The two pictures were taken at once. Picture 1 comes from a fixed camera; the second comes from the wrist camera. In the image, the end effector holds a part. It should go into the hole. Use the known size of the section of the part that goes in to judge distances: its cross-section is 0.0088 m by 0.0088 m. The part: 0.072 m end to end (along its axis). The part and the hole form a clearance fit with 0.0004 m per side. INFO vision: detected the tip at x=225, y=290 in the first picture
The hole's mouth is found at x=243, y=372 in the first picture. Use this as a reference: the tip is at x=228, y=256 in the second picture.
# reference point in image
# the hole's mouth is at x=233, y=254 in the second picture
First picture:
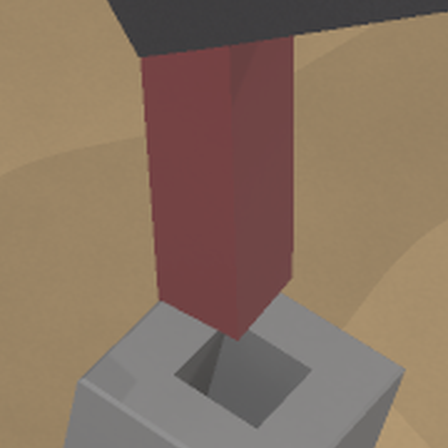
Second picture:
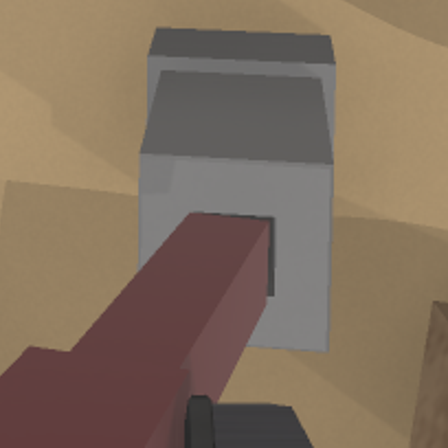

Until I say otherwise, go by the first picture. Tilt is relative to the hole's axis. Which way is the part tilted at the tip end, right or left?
Right
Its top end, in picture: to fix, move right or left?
right
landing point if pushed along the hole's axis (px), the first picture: x=207, y=354
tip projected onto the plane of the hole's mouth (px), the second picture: x=230, y=222
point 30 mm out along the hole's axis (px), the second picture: x=227, y=387
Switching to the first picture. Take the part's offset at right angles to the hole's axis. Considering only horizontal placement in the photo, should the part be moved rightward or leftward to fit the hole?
It should be moved rightward.
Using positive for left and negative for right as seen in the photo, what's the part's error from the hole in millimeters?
+3.7 mm
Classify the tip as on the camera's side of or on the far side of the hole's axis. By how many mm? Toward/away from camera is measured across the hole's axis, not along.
1.0 mm to the far side
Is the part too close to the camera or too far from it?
Too far
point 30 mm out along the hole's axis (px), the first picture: x=309, y=154
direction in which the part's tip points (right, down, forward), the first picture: [0.19, 0.58, 0.79]
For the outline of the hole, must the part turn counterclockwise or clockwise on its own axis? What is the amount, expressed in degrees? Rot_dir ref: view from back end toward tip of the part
0°
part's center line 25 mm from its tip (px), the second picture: x=179, y=330
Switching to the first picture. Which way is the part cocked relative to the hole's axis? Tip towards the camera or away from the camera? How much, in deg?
5° away
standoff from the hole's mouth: 9.5 mm
